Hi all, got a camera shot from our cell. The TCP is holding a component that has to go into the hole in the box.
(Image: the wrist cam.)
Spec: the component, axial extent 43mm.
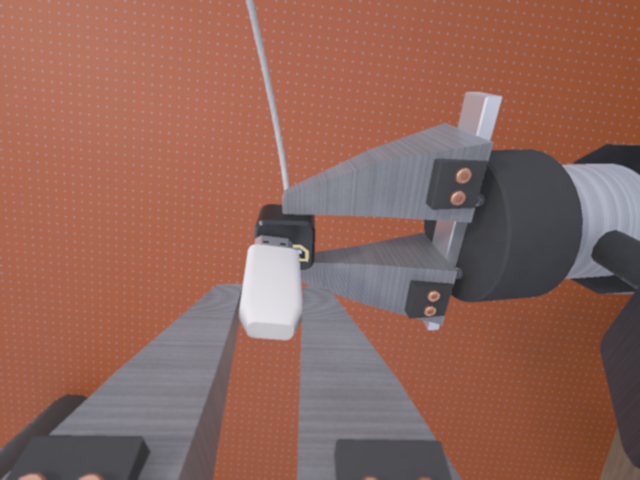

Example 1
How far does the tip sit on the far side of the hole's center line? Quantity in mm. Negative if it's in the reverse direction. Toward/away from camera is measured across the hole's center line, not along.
-4.5

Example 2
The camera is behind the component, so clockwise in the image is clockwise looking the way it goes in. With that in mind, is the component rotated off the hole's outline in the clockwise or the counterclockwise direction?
It's rotated off in the clockwise direction.

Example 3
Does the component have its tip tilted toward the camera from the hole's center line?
Yes

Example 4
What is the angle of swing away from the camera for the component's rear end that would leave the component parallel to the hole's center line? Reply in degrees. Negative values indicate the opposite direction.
-4
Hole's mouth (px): [286, 252]
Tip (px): [274, 241]
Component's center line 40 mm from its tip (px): [270, 322]
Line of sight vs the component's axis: 34°

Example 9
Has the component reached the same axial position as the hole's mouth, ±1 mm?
Yes
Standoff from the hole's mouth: 0.8 mm
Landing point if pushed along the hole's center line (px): [274, 240]
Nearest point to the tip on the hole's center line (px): [286, 253]
